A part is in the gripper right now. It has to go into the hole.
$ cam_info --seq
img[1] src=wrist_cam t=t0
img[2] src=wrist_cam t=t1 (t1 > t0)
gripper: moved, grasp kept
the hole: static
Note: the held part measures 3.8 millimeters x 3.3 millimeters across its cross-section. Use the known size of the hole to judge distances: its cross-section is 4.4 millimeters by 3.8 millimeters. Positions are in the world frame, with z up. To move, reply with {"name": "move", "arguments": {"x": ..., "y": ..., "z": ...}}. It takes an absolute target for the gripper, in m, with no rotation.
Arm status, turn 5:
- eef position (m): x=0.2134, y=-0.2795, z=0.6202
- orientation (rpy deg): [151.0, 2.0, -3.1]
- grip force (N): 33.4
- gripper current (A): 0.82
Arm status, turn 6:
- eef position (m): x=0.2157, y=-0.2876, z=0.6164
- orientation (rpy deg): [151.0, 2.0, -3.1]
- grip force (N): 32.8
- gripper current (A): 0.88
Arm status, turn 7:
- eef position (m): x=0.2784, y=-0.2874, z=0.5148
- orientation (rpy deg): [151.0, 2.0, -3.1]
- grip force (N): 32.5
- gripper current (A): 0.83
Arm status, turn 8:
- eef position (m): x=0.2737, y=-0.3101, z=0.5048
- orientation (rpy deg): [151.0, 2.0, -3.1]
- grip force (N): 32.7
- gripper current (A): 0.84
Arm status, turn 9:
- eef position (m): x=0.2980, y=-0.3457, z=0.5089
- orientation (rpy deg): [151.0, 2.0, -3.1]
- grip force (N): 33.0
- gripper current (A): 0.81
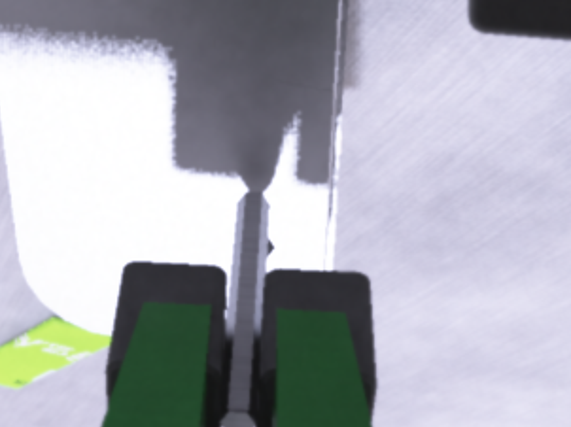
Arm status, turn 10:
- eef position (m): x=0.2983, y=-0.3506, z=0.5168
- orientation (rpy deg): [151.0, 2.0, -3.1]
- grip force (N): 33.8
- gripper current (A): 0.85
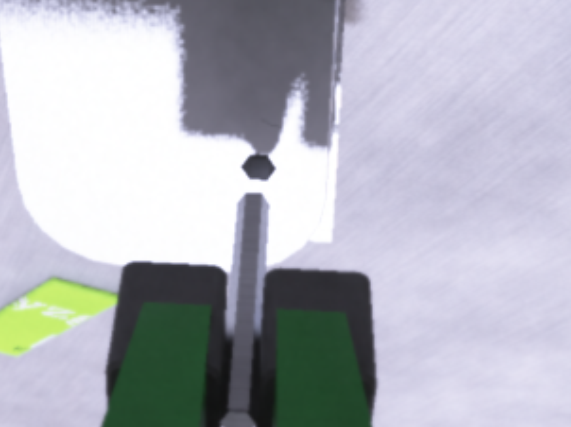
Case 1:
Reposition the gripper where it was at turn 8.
{"name": "move", "arguments": {"x": 0.2737, "y": -0.3101, "z": 0.5048}}
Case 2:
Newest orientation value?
[151.0, 2.0, -3.1]
